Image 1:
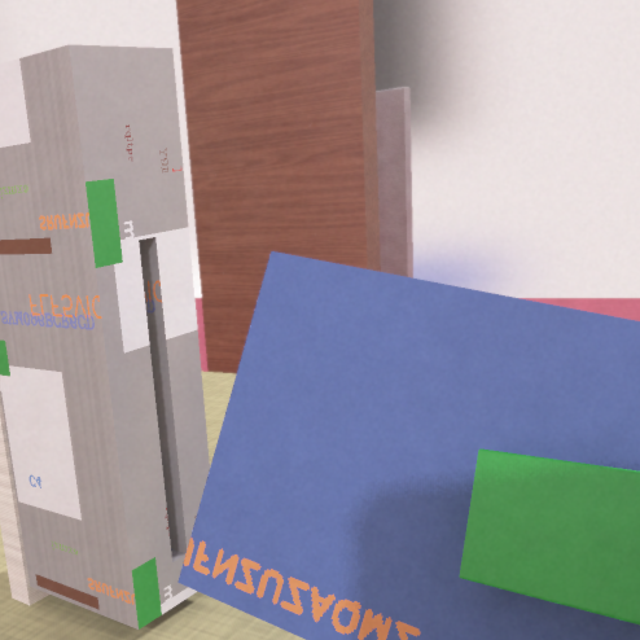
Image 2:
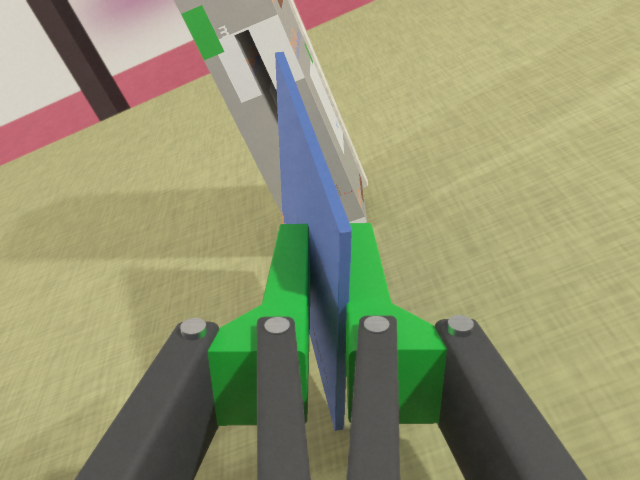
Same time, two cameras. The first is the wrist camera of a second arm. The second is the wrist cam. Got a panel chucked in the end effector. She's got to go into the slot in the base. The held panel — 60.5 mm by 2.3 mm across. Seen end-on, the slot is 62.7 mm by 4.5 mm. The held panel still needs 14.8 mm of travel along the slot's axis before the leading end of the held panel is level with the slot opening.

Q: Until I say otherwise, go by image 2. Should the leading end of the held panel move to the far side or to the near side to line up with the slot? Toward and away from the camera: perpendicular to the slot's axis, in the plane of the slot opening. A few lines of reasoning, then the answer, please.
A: Image 2: leading end at (283, 150), slot at (285, 128)
Image 1: leading end at (225, 420), slot at (164, 406)
Let g be the gap along the axis, d the offset away from image 2's camera, and s the offset to the right in image 2
s ≈ 0.0 mm
In image 2 it looks 6.4 mm out along the axis: 0.39 g + 0.92 d = 6.4
In image 1 it looks 11.1 mm out along the axis: 0.75 g - 0.1 d + 0.65 s = 11.1
Solving: g = 14.9 mm, d = 0.6 mm
So: Near side
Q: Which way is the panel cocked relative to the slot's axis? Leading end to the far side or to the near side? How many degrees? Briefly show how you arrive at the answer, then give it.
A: Leading end at (283, 150)
50 mm back along its center line: (318, 264)
If it were straight, that would be at (272, 242)
The difference has a component of 20.4 px to the far side
At about 3.65 px/mm, that's 20.4 / 3.65 = 5.6 mm
Its tail end leans asin(5.6 / 50) = 6° that way, so its leading end points to the near side
So: Near side, 6 deg
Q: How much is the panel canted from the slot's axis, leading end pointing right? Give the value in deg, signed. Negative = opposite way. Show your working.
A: Leading end at (283, 150)
50 mm back along its center line: (318, 264)
If it were straight, that would be at (272, 242)
The difference has a component of 47.9 px right
At about 4.35 px/mm, that's 47.9 / 4.35 = 11.0 mm
Its tail end leans asin(11.0 / 50) = 13° that way, so its leading end points left
So: -13
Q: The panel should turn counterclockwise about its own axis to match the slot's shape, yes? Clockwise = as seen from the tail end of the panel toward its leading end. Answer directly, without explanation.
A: Yes
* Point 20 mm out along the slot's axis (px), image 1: (251, 419)
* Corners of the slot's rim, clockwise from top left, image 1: (138, 240), (155, 236), (187, 553), (172, 562)
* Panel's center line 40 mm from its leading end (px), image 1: (455, 492)
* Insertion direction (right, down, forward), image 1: [-0.72, -0.11, 0.69]
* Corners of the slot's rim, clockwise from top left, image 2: (234, 35), (248, 29), (330, 208), (317, 213)
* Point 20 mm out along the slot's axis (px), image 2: (282, 155)
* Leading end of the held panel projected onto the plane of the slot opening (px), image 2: (285, 130)
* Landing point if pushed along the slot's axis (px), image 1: (163, 410)
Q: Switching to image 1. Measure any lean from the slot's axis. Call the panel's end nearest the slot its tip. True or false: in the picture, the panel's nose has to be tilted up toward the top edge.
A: False
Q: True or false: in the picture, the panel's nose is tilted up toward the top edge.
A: True
